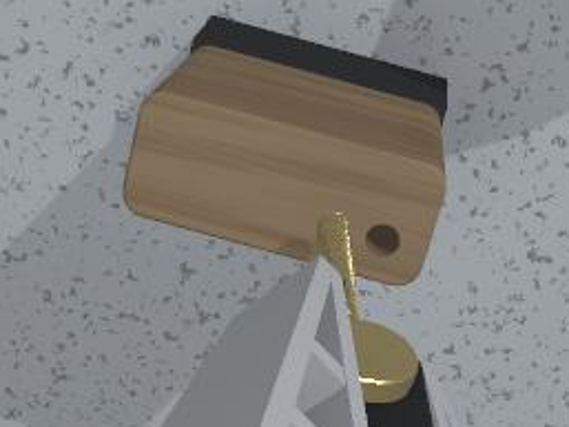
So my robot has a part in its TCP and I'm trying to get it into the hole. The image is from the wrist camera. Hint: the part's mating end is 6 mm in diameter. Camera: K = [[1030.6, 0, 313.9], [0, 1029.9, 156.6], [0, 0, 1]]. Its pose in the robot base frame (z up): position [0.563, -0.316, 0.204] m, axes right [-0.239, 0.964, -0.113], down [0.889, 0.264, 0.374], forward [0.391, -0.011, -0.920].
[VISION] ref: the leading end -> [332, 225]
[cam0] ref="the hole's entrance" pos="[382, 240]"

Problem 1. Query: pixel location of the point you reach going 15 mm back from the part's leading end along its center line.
[335, 267]

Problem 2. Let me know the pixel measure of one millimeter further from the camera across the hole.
5.0

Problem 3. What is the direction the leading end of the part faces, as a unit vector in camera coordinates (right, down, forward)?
[-0.02, -0.41, 0.91]

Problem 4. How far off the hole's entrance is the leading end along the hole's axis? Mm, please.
7 mm

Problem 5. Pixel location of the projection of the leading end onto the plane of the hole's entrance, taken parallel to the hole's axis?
[335, 211]

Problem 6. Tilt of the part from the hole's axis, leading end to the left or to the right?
left

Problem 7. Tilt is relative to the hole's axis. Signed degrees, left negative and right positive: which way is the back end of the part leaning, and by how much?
+7°

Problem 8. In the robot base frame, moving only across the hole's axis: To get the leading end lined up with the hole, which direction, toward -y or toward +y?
+y

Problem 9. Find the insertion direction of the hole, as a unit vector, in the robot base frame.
[0.09, 0.00, -1.00]

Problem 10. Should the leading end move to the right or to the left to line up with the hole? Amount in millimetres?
right, 9 mm

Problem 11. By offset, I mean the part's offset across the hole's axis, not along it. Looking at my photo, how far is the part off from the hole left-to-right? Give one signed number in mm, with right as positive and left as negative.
-9 mm

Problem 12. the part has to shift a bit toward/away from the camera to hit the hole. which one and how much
away, 4 mm

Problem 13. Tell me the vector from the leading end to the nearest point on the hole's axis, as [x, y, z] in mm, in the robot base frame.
[3.0, 9.9, 0.3]

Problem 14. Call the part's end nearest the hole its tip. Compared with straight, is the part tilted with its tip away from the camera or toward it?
It's tilted with its tip toward the camera.

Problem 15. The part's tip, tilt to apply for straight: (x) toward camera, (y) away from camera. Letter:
y
